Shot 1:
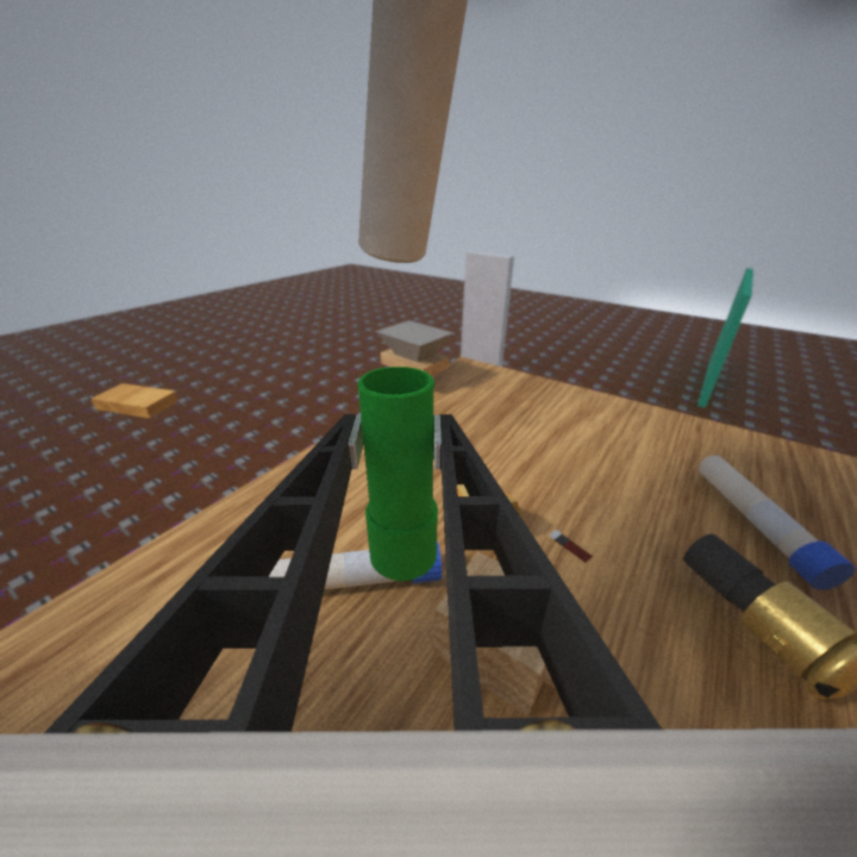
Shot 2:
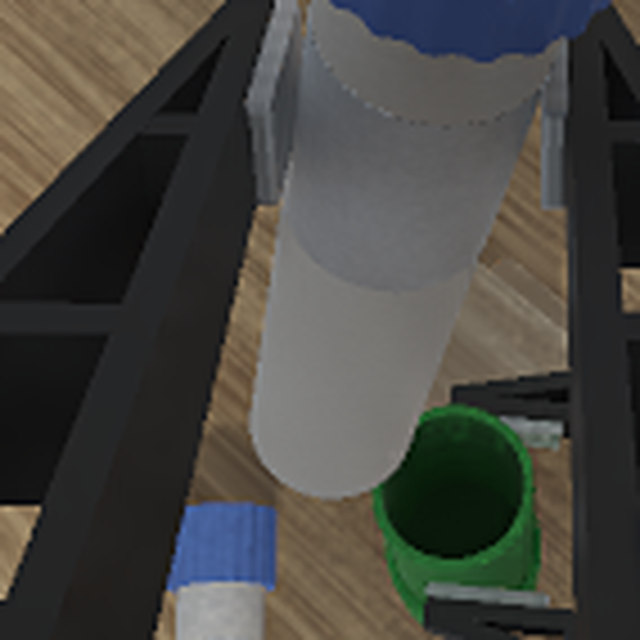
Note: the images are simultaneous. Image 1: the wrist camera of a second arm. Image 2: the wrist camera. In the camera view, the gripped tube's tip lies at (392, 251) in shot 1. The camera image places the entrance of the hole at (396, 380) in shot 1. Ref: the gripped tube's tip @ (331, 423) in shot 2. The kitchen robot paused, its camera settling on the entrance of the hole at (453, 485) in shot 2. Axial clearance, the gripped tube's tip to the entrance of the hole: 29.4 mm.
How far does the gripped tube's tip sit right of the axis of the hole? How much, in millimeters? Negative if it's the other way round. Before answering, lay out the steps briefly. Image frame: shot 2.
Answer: Tip at (331, 423), hole at (453, 485)
Gap along the axis ≈ 29.4 mm
Pushed straight in, it lands at (357, 480)
Its miss has a component of 95.6 px left
Scale that way ≈ 8.32 px/mm
Offset = 95.6 / 8.32 = 11.5 mm
Answer: -11.5

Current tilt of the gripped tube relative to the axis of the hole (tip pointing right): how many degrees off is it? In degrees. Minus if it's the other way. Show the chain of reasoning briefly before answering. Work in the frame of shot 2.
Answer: Tip at (331, 423)
50 mm back along its center line: (395, 177)
If it were straight, that would be at (259, 265)
The difference has a component of 127.6 px right
At about 13.28 px/mm, that's 127.6 / 13.28 = 9.6 mm
Its back end leans asin(9.6 / 50) = 11° that way, so its tip points left
Answer: -11

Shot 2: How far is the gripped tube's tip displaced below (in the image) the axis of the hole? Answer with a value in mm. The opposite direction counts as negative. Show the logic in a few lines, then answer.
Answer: Tip at (331, 423), hole at (453, 485)
Gap along the axis ≈ 29.4 mm
Pushed straight in, it lands at (357, 480)
Its miss has a component of 4.5 px up in the image
Scale that way ≈ 8.38 px/mm
Offset = 4.5 / 8.38 = 0.5 mm
Answer: -0.5

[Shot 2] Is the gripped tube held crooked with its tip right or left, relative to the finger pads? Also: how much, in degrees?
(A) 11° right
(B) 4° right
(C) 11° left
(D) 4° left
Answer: C

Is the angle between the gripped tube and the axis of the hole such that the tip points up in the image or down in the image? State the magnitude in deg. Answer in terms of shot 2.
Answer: 9° down

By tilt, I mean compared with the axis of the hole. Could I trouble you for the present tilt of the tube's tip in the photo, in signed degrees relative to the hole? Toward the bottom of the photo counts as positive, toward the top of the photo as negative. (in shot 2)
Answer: +9°
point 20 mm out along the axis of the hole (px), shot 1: (392, 301)
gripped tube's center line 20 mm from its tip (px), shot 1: (402, 156)
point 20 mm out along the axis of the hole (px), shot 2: (446, 449)
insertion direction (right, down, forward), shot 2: [-0.02, 0.44, 0.90]
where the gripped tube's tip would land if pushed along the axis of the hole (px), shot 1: (396, 363)

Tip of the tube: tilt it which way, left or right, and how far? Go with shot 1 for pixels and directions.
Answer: 9° to the right

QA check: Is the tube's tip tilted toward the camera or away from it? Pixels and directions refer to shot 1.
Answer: The tip is tilted 11° away from the camera.
